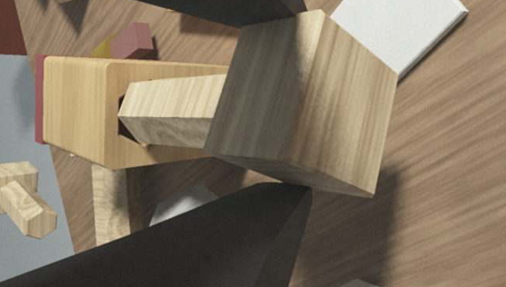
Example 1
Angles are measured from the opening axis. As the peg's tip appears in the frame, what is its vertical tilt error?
Tip tilted down

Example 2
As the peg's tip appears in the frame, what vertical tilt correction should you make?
Tip tilted up

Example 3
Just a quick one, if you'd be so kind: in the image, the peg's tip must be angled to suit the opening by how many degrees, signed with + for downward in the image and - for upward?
-6°

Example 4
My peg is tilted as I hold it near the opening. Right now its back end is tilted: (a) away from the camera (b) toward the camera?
b

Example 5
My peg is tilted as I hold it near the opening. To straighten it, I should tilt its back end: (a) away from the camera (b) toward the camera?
a

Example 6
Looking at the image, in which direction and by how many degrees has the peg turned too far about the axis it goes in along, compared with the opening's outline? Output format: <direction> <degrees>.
clockwise 23

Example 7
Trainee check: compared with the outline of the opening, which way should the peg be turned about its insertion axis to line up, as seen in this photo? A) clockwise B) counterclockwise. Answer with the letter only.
B

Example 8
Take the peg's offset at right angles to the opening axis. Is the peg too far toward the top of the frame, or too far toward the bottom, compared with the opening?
Too far toward the top

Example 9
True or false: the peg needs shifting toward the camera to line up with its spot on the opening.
False

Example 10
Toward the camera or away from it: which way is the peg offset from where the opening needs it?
Toward

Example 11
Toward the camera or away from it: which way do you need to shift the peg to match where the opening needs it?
Away
